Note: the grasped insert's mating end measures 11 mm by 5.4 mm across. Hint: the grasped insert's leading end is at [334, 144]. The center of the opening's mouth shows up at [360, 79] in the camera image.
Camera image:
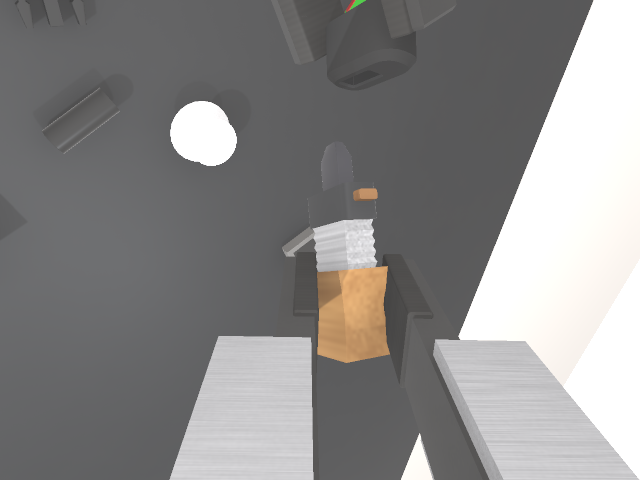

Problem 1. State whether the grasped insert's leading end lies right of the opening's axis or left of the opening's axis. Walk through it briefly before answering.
Tip at [334, 144], opening at [360, 79]
Gap along the axis ≈ 17.7 mm
Pushed straight in, it lands at [332, 89]
Its miss has a component of 28.5 px left
Scale that way ≈ 3.21 px/mm
Offset = 28.5 / 3.21 = 8.9 mm
Answer: Left

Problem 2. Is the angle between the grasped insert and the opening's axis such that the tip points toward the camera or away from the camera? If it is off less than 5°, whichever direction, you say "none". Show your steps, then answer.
If it were straight, the grasped insert would be seen about 77° from end-on
It's seen about 74° from end-on
Its back end leans 77 - 74 = 3° toward the camera, so its tip points away from the camera
Answer: none

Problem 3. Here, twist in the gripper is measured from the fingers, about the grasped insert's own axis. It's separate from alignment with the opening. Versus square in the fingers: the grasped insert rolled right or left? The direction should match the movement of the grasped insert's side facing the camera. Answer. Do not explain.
Right

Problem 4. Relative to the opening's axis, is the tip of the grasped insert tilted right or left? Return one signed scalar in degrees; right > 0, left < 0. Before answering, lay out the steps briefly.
Tip at [334, 144]
50 mm back along its center line: [348, 300]
If it were straight, that would be at [339, 300]
The difference has a component of 9.4 px right
At about 3.17 px/mm, that's 9.4 / 3.17 = 3.0 mm
Its back end leans asin(3.0 / 50) = 3° that way, so its tip points left
Answer: -3

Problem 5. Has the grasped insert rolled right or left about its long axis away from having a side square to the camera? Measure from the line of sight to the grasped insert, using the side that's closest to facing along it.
Right

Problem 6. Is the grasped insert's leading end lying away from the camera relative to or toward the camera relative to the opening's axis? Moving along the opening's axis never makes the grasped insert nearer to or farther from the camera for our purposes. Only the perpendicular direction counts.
Away

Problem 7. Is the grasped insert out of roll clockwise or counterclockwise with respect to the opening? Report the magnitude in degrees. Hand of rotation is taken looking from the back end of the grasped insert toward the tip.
Counterclockwise, 15°
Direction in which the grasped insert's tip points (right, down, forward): [-0.09, -0.99, 0.07]
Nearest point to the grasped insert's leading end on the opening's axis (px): [362, 137]
